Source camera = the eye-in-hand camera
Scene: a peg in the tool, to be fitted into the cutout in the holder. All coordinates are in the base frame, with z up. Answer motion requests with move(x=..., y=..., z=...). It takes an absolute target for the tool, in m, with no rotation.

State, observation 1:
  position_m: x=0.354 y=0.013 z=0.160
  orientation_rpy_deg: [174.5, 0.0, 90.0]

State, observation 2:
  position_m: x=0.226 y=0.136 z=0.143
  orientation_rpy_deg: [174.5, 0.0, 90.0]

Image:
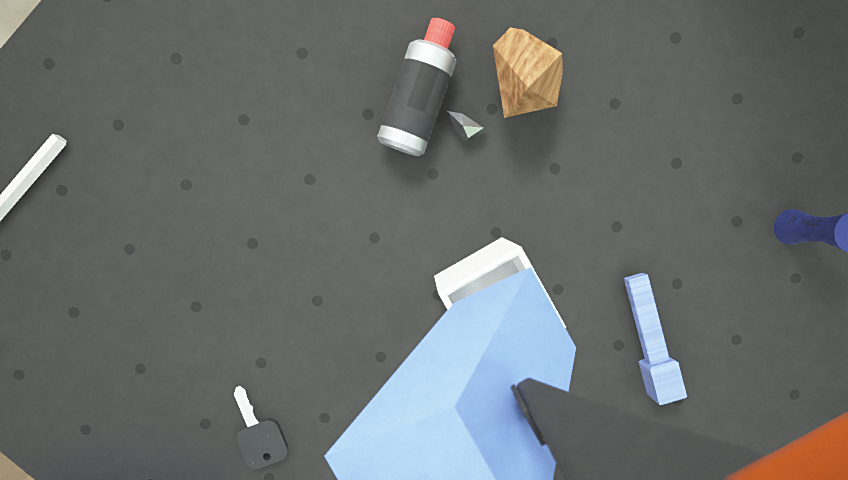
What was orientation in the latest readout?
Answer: [174.5, 0.0, 90.0]
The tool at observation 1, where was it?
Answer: x=0.354 y=0.013 z=0.160
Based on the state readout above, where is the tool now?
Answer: x=0.226 y=0.136 z=0.143
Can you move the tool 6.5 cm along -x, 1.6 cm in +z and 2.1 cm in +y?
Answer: move(x=0.161, y=0.157, z=0.159)
